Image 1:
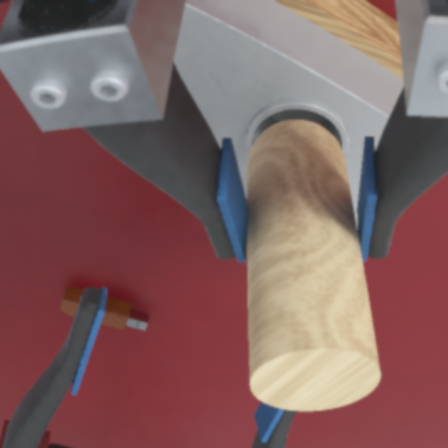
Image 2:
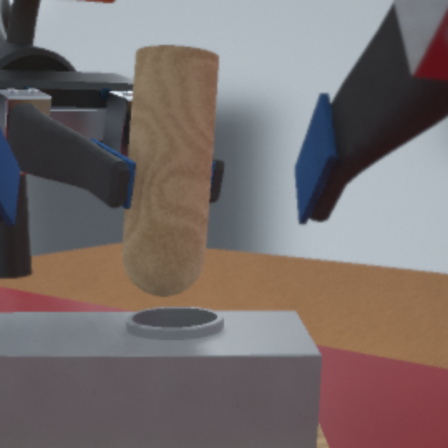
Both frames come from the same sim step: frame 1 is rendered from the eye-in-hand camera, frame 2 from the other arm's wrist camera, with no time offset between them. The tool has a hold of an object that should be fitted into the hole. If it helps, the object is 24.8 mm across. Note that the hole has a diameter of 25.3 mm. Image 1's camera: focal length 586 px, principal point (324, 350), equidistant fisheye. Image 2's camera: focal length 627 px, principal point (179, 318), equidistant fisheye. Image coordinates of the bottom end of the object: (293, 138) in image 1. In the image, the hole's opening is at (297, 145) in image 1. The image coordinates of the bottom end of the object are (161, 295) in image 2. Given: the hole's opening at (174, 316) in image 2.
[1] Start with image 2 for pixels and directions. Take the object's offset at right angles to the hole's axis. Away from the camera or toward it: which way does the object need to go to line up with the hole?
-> toward

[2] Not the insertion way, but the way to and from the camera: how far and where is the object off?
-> 5.5 mm too far from the camera

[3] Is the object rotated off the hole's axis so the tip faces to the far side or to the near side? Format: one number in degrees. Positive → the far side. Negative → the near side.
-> -2

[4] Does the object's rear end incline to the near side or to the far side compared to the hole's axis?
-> far side
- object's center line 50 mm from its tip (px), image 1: (306, 287)
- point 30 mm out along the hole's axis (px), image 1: (293, 220)
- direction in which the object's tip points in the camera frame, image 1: [-0.09, -0.85, 0.51]
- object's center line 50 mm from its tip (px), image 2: (172, 128)
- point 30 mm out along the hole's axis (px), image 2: (172, 215)
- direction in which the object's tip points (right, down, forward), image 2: [-0.07, 0.98, 0.20]
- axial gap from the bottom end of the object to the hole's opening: 5.5 mm
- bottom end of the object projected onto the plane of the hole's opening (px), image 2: (161, 313)
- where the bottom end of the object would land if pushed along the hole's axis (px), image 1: (294, 126)

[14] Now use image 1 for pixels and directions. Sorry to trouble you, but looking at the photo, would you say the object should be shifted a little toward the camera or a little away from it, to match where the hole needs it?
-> away

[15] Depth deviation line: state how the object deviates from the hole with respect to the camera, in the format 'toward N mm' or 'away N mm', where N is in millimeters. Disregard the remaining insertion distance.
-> toward 6.7 mm

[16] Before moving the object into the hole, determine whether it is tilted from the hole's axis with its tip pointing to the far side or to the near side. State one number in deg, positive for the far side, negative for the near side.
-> -1
